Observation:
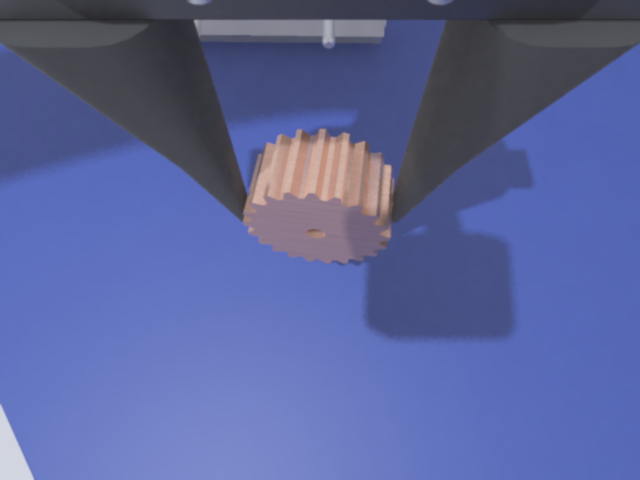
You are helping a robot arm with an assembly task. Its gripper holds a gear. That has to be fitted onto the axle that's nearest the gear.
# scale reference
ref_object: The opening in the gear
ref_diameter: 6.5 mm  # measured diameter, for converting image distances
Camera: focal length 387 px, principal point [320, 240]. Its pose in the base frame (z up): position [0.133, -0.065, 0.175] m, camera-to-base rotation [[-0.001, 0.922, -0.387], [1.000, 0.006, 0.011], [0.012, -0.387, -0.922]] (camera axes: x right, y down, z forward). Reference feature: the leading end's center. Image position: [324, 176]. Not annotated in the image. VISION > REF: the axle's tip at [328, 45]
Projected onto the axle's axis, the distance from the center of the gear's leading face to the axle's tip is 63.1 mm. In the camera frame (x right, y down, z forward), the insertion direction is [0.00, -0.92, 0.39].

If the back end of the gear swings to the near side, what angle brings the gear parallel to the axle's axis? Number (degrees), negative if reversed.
-4
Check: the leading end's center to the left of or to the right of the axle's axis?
left
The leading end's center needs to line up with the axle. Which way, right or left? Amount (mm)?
right, 2.0 mm
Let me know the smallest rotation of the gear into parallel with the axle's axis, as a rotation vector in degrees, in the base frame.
[0, 3, 8]
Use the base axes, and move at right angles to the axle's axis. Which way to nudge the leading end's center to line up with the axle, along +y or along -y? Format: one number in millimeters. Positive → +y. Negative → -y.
1.9
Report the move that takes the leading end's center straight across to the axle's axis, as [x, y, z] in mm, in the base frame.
[0.0, 1.9, 2.5]
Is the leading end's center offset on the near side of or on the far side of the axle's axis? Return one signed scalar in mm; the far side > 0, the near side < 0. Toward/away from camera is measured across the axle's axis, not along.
2.5
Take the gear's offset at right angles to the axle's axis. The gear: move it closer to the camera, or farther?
Closer
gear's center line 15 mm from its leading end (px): [319, 212]
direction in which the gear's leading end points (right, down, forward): [0.14, -0.89, 0.44]
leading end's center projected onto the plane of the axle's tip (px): [324, 50]
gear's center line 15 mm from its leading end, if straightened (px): [324, 213]
